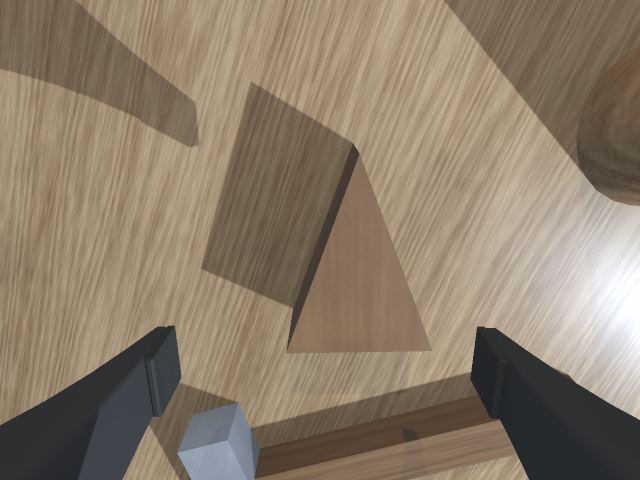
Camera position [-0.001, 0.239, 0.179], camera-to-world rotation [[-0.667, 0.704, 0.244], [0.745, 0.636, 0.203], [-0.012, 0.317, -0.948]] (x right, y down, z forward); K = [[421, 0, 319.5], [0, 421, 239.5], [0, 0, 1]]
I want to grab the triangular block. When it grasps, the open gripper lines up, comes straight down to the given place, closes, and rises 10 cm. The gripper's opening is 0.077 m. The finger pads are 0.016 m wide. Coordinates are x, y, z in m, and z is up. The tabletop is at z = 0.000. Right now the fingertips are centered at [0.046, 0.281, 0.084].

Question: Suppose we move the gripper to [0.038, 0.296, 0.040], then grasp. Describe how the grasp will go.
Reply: The fingers miss it, and close on air.

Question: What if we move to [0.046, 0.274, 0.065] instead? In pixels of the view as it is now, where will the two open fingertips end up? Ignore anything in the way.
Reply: [181, 303] and [437, 304]
